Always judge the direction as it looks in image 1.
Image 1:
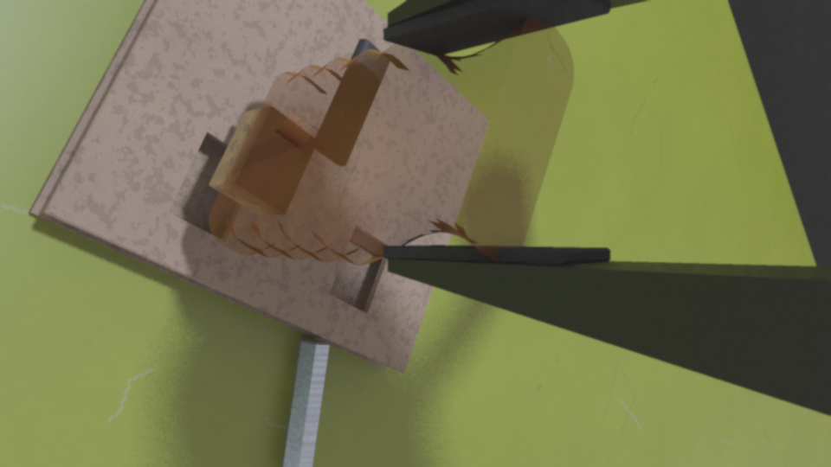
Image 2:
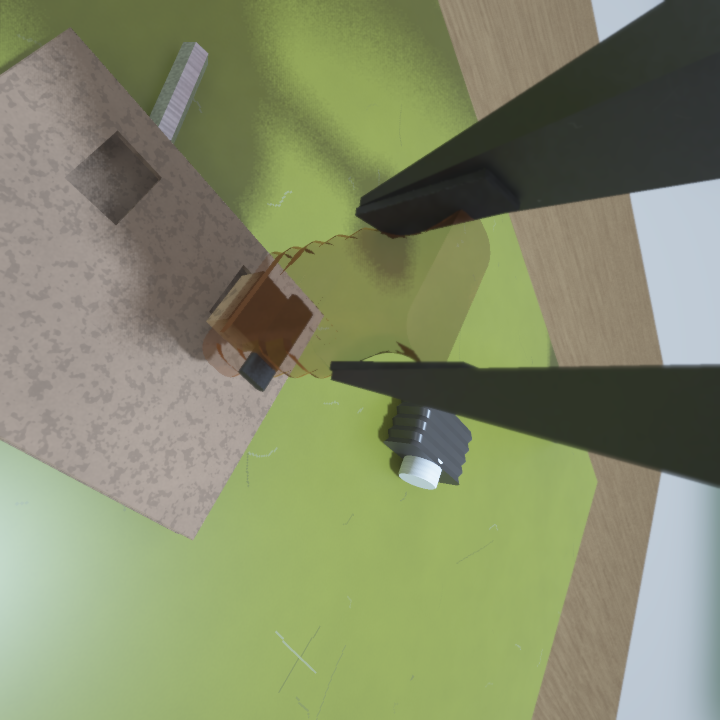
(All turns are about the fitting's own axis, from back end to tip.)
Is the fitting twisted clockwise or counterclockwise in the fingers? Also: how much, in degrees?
27° clockwise
